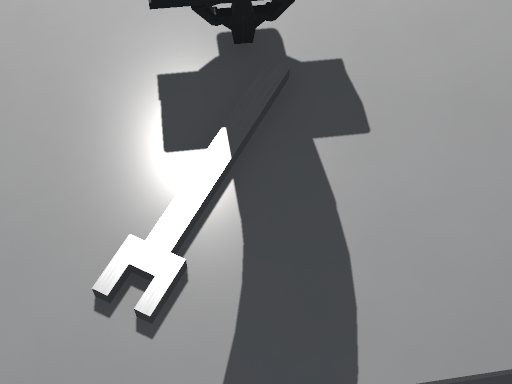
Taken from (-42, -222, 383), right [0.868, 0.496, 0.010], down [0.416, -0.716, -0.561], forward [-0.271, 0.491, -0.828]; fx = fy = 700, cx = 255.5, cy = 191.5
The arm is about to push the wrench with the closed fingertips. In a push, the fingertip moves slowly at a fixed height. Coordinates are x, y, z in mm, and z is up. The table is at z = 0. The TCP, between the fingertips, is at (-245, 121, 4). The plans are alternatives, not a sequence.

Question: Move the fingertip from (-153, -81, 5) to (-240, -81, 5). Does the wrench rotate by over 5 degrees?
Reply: Yes.

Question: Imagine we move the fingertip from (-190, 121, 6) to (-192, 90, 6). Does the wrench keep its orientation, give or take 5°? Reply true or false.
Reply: true

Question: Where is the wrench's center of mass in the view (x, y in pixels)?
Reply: (203, 183)

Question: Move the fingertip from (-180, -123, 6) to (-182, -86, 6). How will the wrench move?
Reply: It slides along with almost no turn.

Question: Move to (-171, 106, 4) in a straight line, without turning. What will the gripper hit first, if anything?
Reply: The wrench

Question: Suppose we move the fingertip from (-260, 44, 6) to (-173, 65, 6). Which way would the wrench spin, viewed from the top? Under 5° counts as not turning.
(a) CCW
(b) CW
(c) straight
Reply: b

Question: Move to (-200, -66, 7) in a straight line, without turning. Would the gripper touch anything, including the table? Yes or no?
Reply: Yes

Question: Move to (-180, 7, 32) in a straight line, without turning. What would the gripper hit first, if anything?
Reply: Nothing

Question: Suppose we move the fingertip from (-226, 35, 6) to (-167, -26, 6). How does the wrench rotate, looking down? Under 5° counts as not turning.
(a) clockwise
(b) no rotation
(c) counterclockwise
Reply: a

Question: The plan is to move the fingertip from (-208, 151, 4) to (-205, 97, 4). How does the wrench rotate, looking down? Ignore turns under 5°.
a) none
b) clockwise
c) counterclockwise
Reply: a

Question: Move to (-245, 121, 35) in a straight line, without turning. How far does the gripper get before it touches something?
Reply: All the way

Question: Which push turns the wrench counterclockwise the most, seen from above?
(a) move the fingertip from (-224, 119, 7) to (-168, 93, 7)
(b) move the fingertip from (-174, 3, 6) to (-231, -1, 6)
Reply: (b)
